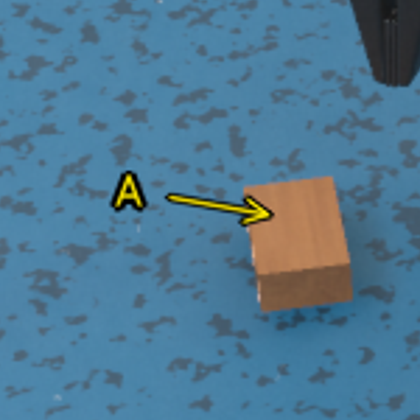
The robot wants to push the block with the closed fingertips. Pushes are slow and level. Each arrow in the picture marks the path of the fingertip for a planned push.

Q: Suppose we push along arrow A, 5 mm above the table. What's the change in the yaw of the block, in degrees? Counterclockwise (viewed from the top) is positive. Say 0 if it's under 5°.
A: -18
